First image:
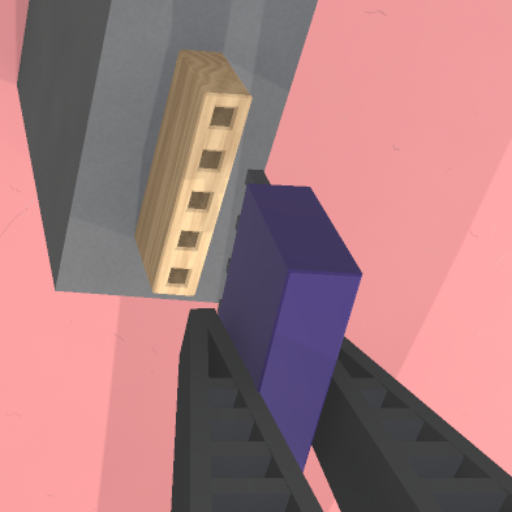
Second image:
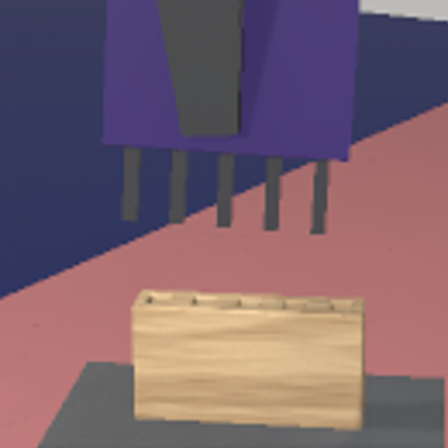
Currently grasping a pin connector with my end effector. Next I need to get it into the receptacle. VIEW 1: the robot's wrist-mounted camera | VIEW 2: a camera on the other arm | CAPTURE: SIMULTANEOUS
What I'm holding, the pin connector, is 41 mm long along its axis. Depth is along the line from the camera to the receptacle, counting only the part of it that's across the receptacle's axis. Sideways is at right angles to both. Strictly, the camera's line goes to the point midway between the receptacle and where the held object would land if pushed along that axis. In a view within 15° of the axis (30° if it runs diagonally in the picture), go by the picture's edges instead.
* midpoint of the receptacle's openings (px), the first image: (199,201)
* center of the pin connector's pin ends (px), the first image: (234,264)
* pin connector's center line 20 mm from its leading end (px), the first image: (257,326)
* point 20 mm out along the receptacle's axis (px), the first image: (226,259)
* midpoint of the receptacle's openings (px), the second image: (249,302)
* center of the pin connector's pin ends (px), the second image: (223,225)
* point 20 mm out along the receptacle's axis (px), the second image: (248,192)
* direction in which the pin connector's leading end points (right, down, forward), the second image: [-0.06, 0.98, 0.18]
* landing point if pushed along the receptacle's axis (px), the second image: (225,309)
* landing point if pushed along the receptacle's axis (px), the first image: (213,221)

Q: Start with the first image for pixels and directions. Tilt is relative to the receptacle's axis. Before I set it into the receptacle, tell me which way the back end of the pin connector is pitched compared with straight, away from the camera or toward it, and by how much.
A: Toward the camera by 5.0°

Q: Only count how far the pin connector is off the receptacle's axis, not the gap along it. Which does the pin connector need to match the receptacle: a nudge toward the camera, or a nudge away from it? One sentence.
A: It needs a nudge toward the camera.

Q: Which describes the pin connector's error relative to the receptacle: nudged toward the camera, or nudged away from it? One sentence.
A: It's nudged away from the camera.

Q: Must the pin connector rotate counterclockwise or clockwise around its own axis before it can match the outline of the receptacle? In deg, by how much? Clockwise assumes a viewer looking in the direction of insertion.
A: clockwise, 3.4 degrees

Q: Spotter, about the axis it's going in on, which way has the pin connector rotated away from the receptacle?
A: Counterclockwise

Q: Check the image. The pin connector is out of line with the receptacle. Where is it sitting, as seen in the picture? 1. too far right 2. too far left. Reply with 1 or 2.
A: 1

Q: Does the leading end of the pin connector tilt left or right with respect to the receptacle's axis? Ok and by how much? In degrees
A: right, 2.1 degrees

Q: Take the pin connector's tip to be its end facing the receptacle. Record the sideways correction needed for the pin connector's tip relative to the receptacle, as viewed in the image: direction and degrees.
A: Left, 2.1°

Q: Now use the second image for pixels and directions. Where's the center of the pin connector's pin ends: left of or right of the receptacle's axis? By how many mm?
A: left, 4 mm

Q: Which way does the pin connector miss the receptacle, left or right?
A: left
